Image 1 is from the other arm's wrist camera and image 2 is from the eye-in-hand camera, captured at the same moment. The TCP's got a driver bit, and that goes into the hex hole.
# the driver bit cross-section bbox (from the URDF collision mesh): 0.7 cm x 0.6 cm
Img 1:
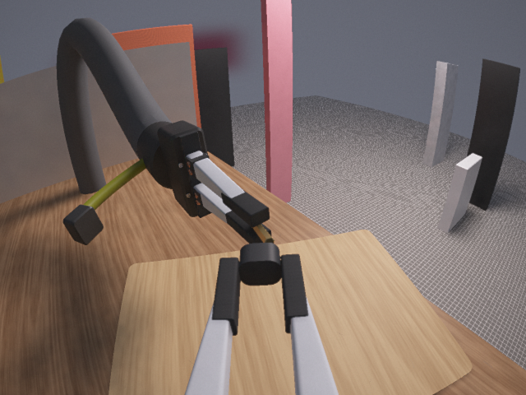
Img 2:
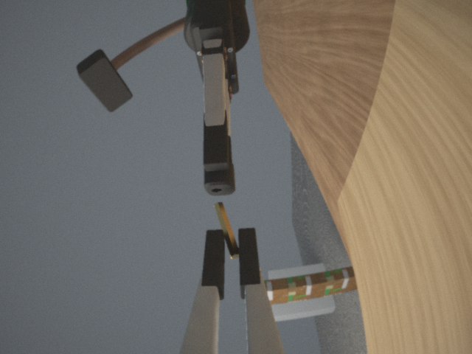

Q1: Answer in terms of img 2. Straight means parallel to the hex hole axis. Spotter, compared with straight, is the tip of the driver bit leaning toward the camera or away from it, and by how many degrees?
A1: Away from the camera, 19°
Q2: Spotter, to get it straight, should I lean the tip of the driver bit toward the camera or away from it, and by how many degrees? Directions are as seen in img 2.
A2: Toward the camera, 19°
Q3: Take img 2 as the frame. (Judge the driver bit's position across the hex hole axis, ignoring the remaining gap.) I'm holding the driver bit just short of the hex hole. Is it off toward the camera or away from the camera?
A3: It's off away from the camera.
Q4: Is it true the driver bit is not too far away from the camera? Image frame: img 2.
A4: No
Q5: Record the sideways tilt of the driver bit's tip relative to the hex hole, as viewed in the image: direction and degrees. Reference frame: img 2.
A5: Left, 14°
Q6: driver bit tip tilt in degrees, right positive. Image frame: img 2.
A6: -14
